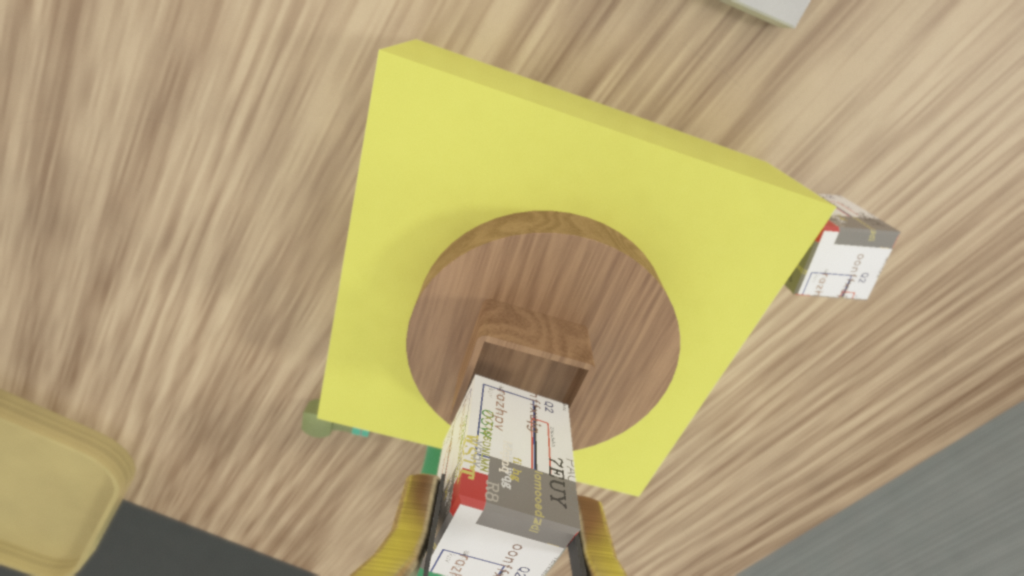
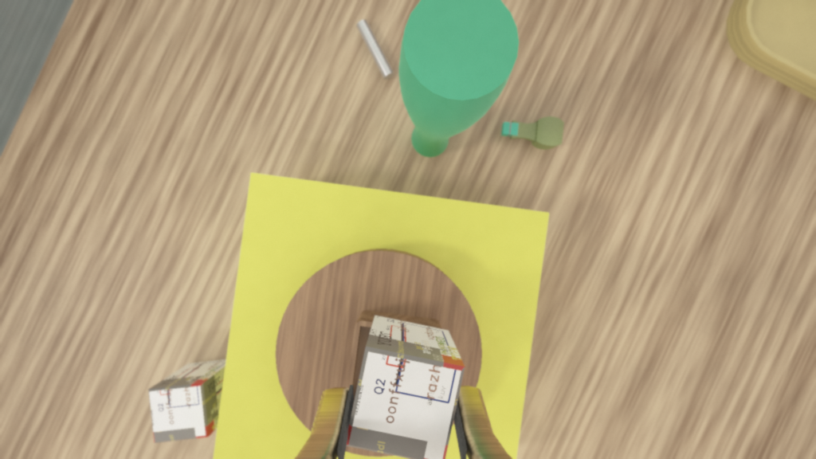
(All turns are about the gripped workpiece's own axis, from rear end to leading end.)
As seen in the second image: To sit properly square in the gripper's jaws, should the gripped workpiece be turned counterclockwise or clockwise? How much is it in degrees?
counterclockwise, 12 deg

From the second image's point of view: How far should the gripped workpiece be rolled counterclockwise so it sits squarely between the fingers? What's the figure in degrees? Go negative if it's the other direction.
12

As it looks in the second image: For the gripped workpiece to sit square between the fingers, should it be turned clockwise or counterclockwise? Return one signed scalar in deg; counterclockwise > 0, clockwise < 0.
12
